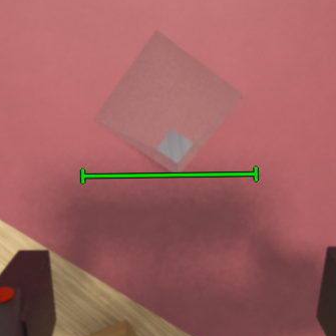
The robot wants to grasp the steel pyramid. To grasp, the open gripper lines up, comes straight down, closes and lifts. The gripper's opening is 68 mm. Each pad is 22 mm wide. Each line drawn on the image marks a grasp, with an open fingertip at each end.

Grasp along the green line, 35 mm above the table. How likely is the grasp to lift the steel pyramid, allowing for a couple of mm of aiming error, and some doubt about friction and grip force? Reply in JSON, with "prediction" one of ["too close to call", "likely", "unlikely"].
{"prediction": "unlikely"}
